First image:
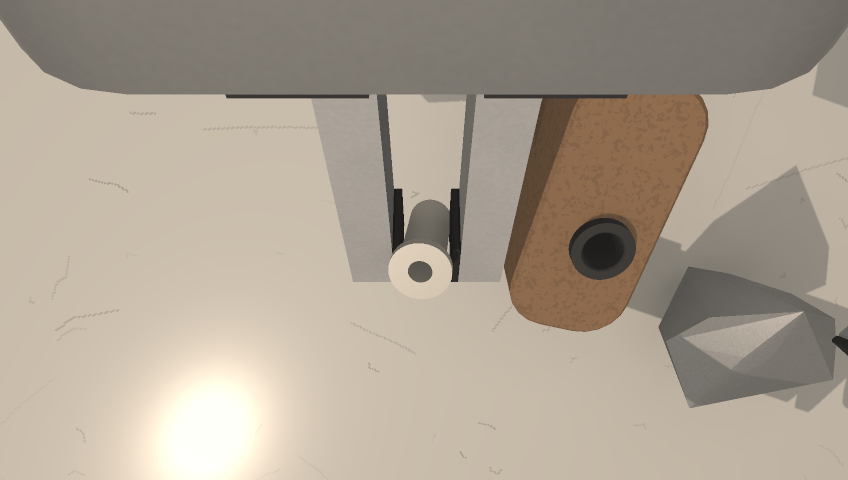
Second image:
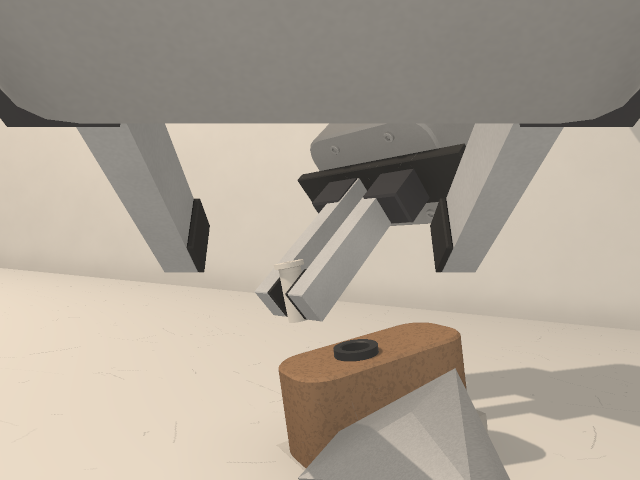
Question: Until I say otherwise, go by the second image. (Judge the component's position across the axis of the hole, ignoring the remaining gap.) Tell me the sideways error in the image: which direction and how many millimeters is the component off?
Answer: Left, 19.1 mm
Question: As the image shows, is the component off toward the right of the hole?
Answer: No
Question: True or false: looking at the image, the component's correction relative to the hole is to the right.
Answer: True
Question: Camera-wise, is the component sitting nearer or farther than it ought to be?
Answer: farther
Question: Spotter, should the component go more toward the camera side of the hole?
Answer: Yes
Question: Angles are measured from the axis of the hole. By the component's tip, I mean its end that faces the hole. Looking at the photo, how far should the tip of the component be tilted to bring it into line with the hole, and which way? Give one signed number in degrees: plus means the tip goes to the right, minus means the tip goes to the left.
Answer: -4°
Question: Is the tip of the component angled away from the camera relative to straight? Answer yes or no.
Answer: no
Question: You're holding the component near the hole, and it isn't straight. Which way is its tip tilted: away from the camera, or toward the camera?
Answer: toward
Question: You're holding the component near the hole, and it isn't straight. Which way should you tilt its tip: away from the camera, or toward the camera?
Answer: away
